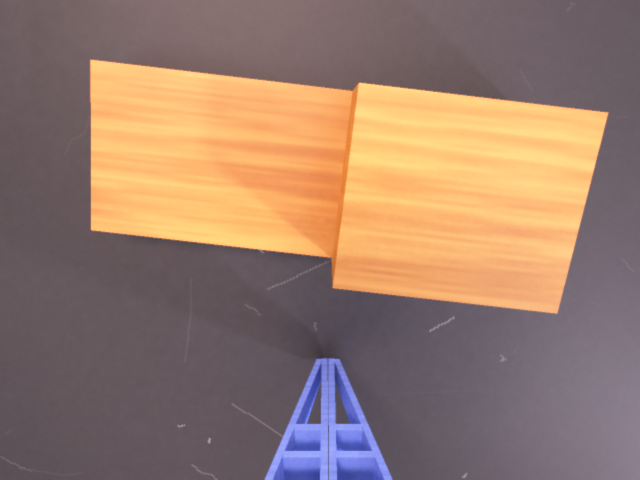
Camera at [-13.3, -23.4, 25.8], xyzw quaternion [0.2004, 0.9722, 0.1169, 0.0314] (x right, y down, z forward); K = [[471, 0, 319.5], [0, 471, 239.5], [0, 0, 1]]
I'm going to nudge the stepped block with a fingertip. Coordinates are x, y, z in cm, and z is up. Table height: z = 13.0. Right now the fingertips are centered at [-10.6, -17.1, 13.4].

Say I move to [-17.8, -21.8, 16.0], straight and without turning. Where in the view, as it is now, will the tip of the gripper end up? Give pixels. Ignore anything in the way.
[567, 108]

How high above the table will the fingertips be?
3.0 cm

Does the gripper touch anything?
Yes
